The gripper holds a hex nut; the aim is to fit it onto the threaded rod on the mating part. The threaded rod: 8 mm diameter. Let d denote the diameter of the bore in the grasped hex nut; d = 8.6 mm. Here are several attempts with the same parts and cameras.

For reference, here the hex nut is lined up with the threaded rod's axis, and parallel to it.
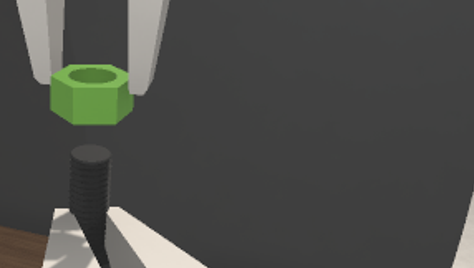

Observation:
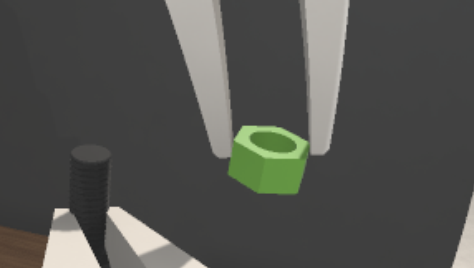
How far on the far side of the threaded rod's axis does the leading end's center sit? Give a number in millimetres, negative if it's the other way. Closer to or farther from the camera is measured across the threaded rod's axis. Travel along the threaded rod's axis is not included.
-2

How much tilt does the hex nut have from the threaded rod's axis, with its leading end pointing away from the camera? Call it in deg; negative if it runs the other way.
0

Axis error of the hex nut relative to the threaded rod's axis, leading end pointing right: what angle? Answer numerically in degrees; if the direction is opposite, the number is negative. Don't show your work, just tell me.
-2
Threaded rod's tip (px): [90, 153]
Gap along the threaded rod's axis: 0 mm

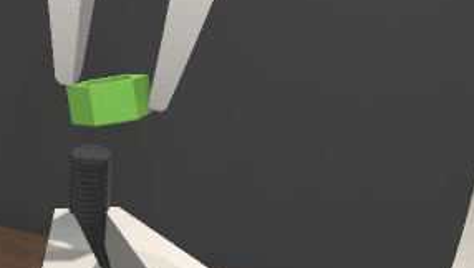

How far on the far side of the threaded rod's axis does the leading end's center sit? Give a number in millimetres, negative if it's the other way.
-1

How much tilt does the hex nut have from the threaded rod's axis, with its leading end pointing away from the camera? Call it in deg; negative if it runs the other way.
-14

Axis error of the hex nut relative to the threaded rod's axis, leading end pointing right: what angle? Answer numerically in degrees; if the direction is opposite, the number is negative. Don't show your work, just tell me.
11
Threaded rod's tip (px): [90, 153]
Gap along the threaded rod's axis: 8 mm

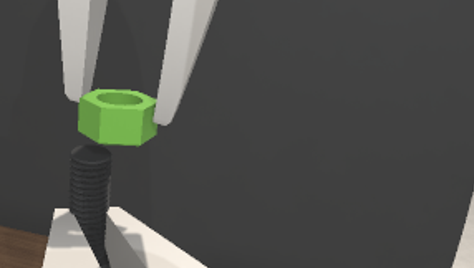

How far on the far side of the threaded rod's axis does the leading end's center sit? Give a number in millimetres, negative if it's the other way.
2

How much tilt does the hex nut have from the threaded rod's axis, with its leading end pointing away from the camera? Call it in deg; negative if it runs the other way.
-5

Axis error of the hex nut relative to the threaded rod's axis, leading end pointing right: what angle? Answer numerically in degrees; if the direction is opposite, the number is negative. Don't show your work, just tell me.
-2
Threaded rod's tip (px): [90, 153]
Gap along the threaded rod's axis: 3 mm

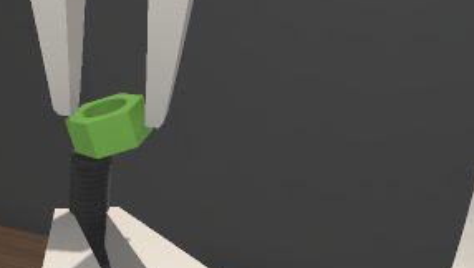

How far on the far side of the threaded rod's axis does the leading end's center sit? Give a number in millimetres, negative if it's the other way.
-1

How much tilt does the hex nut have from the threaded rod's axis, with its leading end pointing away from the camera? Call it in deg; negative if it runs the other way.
-5

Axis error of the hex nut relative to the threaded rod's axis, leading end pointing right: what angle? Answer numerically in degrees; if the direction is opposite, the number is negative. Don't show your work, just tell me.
19
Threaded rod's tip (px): [90, 153]
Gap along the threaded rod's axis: 3 mm

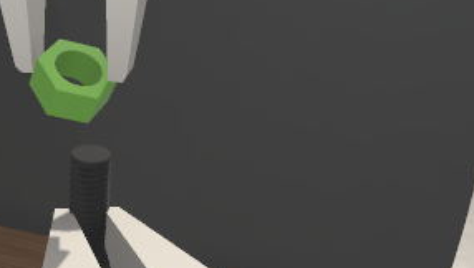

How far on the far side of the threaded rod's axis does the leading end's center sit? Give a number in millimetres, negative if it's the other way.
2

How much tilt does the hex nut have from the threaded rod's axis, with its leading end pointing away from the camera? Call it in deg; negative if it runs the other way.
26

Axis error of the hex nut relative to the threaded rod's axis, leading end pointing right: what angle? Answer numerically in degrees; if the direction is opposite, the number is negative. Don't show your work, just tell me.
-16
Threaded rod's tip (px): [90, 153]
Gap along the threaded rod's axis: 11 mm

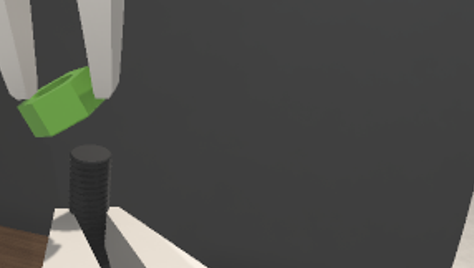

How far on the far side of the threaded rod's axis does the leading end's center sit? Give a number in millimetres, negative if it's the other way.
0

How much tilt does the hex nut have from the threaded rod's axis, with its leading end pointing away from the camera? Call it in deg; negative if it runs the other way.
-10

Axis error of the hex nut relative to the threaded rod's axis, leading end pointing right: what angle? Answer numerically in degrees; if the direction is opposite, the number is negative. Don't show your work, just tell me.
31
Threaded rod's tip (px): [90, 153]
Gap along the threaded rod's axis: 7 mm

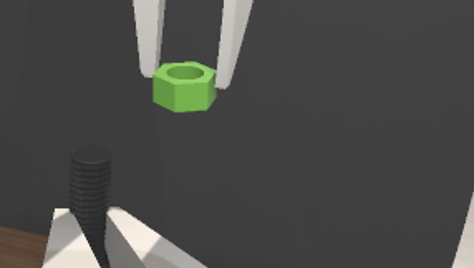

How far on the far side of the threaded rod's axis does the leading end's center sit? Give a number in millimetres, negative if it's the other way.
29

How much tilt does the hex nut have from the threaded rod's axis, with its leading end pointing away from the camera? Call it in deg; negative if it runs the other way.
3

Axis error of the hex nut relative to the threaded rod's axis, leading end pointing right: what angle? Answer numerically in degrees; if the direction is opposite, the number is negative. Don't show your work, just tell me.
5
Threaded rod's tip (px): [90, 153]
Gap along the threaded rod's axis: 1 mm
